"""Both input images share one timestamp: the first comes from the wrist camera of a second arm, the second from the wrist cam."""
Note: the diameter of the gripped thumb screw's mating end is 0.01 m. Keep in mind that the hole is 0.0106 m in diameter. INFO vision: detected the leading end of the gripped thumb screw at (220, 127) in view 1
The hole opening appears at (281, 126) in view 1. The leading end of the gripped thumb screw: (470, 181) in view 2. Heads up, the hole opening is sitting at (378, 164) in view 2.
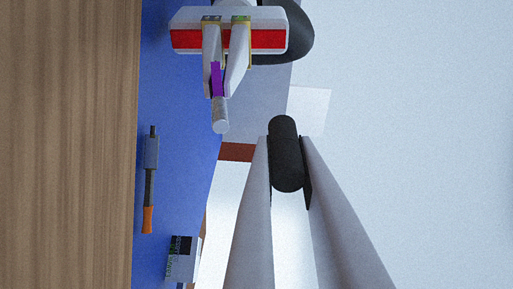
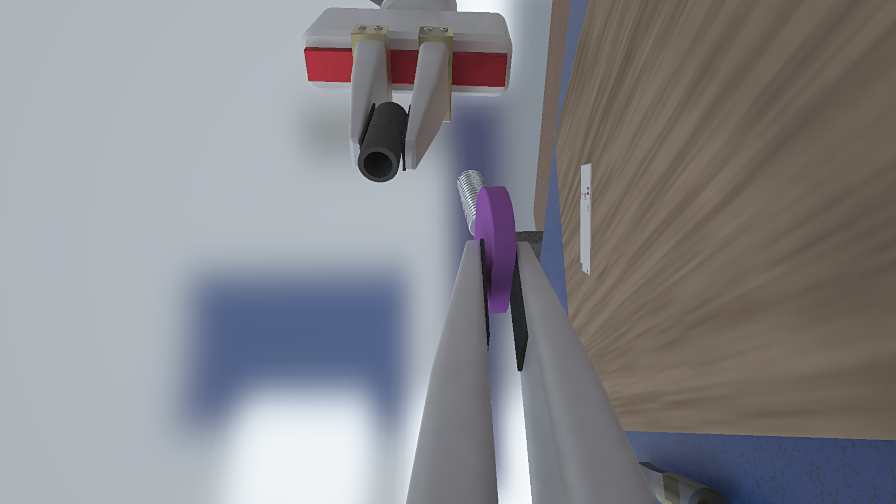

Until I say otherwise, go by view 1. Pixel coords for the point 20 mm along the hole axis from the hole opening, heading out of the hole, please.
(279, 106)
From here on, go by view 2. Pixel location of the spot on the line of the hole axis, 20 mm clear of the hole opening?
(370, 194)
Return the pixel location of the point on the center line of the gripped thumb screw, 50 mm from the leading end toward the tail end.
(498, 270)
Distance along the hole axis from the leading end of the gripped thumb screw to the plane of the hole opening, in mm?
3.8 mm
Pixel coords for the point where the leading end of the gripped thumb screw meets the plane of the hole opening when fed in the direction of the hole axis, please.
(470, 176)
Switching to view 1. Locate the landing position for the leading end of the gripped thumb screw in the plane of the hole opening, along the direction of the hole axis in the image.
(219, 131)
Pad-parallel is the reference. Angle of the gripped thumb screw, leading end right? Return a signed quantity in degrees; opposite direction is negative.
+8
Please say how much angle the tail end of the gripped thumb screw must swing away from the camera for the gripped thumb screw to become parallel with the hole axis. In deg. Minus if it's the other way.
0
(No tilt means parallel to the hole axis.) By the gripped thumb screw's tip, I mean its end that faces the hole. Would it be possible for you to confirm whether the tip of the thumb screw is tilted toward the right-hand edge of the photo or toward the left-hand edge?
It is tilted toward the right-hand edge.
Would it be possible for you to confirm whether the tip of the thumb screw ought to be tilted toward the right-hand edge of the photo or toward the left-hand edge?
It ought to be tilted toward the left-hand edge.
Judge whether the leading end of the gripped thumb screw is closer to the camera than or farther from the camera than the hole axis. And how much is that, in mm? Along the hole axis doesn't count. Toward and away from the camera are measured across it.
farther, 4.6 mm
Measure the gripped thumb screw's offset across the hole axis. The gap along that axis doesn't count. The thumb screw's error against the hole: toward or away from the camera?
Away
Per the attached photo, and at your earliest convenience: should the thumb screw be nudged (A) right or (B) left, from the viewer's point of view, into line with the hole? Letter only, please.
A
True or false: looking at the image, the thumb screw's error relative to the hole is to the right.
False
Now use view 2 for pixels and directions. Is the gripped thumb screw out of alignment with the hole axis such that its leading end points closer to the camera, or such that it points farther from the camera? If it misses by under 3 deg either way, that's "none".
none
